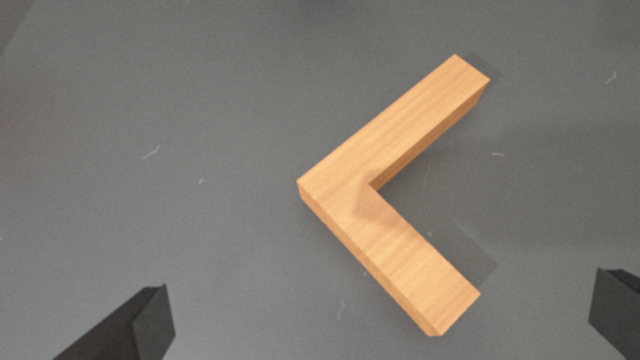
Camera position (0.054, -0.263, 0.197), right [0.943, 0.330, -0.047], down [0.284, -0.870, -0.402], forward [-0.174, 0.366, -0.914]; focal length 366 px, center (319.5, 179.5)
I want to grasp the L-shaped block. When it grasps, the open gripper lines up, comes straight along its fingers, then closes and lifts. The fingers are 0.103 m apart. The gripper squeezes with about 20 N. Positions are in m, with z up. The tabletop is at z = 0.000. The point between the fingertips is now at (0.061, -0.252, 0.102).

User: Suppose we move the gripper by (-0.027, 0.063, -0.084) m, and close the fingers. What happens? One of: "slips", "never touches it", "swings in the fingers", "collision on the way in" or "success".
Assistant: success

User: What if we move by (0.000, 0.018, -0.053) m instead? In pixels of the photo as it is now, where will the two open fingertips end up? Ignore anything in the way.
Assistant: (248, 274) and (509, 264)

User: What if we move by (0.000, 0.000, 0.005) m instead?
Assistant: (163, 308) and (605, 293)
